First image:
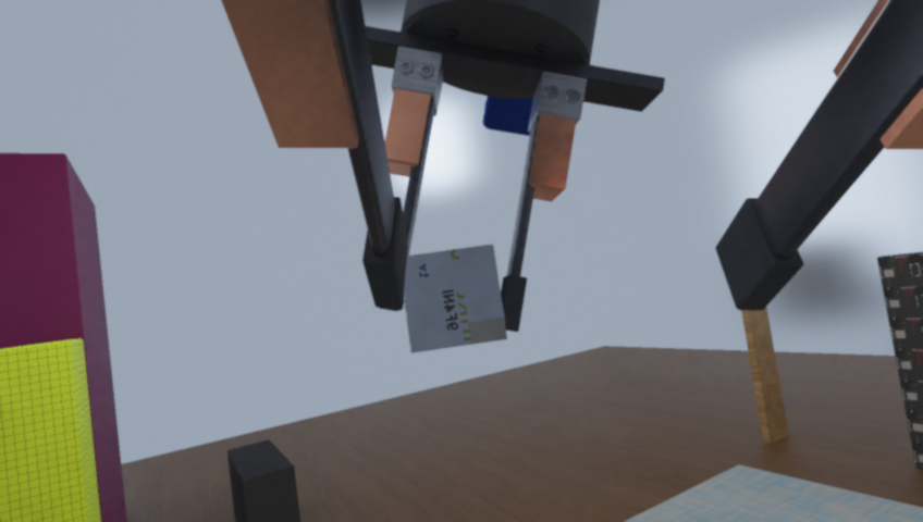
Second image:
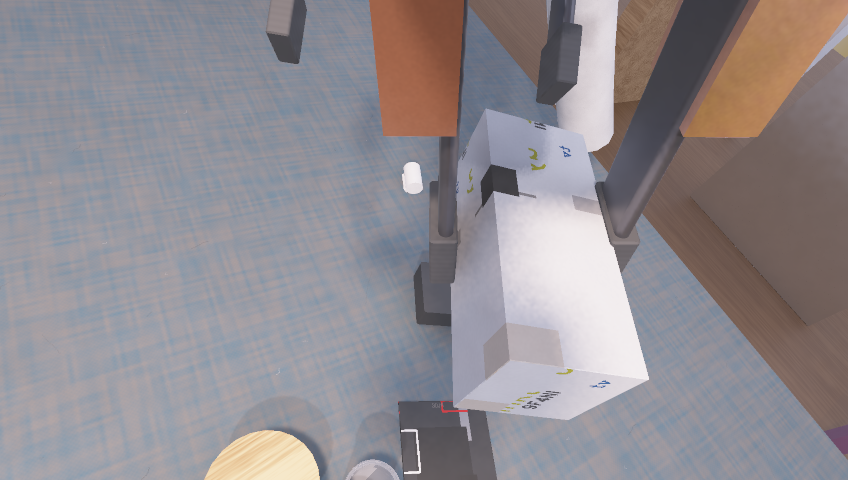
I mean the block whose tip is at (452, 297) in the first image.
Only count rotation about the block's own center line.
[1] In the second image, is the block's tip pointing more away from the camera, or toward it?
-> Away

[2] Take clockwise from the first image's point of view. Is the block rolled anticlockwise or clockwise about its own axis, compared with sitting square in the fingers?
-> Anticlockwise
